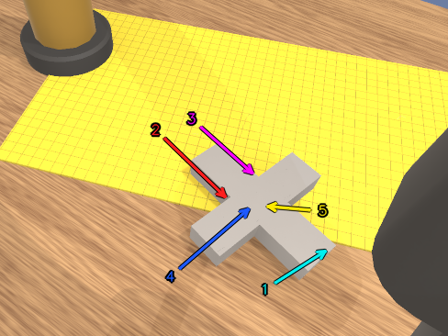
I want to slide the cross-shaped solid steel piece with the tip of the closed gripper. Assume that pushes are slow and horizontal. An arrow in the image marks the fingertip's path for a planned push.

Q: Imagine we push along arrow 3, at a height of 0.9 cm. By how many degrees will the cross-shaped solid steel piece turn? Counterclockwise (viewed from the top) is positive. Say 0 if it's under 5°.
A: 0
